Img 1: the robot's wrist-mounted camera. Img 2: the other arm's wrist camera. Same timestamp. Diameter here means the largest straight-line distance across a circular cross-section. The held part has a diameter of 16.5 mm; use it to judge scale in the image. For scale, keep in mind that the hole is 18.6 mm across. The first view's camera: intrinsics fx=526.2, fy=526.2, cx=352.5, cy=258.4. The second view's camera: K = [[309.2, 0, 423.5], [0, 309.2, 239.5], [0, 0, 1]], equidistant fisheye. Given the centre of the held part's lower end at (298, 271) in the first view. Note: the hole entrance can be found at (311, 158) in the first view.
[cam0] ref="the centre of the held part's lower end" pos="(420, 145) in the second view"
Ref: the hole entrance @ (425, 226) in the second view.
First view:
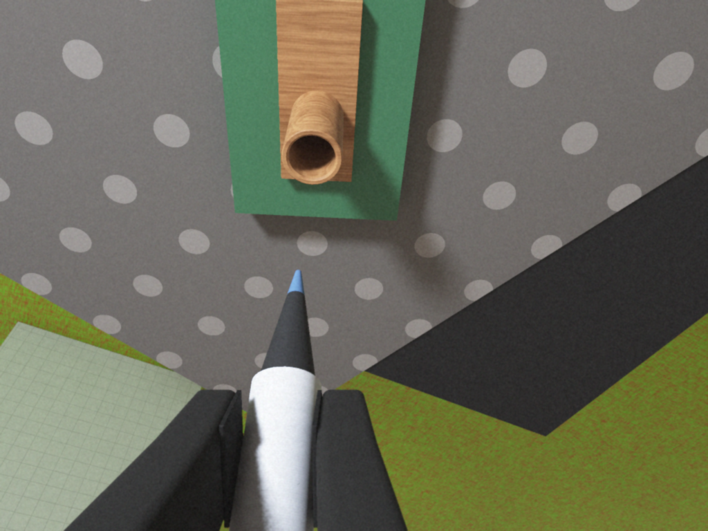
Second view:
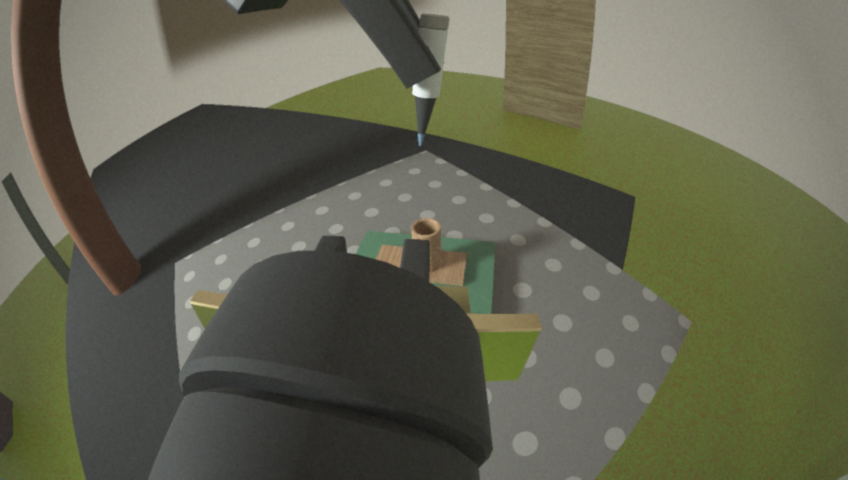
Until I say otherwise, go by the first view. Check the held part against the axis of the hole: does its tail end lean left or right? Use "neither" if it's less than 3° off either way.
neither
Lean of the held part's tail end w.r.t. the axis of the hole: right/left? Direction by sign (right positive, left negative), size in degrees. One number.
1
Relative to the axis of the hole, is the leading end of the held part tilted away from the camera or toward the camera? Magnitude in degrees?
9° toward
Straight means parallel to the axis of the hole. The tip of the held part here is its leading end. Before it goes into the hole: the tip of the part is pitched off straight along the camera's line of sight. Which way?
Toward the lens
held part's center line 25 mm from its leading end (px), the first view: (290, 345)
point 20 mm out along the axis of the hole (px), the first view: (308, 183)
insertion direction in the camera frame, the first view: [0.00, -0.61, 0.79]
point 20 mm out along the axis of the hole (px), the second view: (424, 206)
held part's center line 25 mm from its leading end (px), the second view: (424, 110)
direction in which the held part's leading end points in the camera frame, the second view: [-0.10, 0.72, 0.68]
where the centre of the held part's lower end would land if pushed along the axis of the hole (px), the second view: (425, 226)
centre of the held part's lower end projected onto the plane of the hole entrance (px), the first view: (313, 158)
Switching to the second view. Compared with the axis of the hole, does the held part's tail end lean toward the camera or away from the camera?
toward
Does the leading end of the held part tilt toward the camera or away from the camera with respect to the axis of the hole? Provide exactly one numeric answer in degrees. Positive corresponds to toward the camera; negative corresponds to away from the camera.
-2
